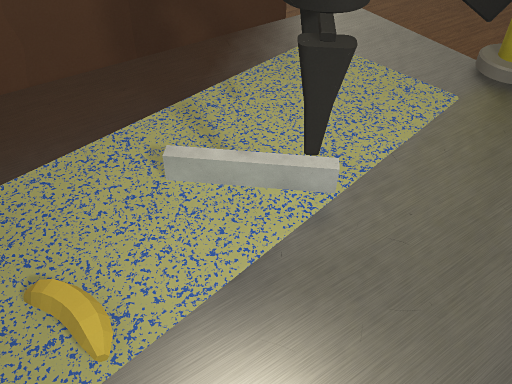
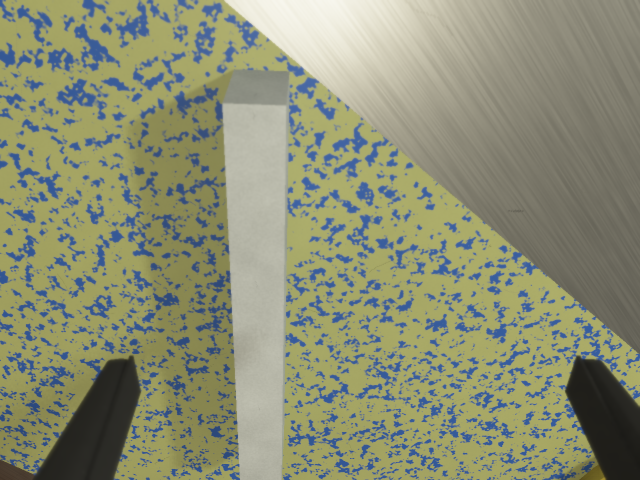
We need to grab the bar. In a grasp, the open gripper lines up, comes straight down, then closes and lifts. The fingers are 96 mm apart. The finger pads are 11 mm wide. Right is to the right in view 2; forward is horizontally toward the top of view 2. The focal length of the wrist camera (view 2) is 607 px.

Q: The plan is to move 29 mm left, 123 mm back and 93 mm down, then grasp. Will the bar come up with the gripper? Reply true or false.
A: true
